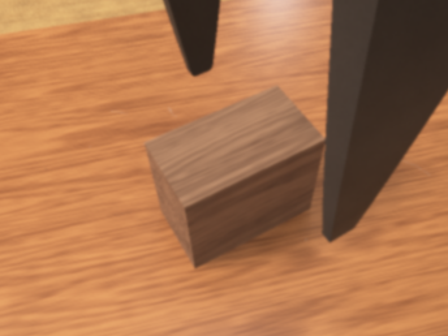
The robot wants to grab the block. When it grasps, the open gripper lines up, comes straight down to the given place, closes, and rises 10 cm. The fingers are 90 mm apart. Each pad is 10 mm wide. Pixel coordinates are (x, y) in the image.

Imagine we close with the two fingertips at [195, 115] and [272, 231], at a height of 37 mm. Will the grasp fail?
No
